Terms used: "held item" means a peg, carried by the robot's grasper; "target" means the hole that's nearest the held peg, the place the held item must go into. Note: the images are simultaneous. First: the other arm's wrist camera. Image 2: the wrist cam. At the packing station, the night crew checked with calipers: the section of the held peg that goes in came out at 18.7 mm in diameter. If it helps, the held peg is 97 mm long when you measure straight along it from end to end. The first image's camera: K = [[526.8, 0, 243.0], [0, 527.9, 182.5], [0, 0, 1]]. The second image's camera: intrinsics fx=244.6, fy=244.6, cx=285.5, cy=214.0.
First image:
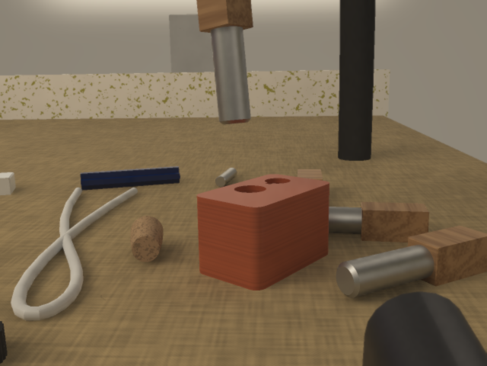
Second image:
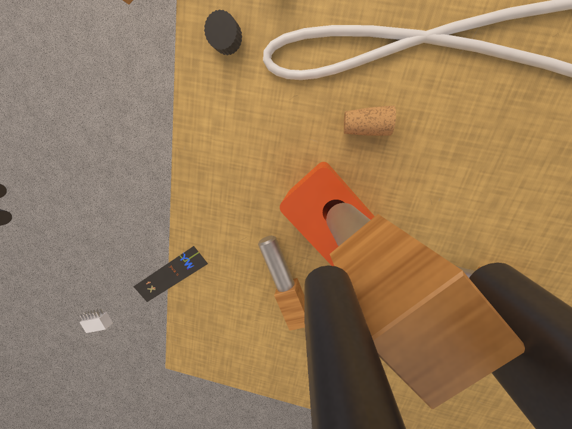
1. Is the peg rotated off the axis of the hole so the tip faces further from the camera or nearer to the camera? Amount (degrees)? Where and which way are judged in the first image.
nearer, 7 degrees
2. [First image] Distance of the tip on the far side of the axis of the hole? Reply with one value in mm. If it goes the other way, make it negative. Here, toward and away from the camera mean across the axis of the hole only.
0.2
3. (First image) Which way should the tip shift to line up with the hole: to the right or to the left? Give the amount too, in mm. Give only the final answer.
right, 8.1 mm
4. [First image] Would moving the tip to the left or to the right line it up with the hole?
right
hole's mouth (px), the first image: [250, 188]
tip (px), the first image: [235, 123]
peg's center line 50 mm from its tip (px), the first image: [227, 36]
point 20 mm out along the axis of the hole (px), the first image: [249, 156]
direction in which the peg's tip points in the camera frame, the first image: [0.09, 0.99, 0.10]
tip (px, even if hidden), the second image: [342, 218]
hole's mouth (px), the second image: [335, 212]
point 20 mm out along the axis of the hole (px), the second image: [337, 220]
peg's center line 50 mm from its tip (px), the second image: [369, 251]
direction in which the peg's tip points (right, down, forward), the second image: [0.02, -0.23, 0.97]
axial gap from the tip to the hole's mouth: 39.3 mm
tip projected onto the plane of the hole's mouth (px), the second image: [338, 201]
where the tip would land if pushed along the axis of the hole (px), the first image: [236, 189]
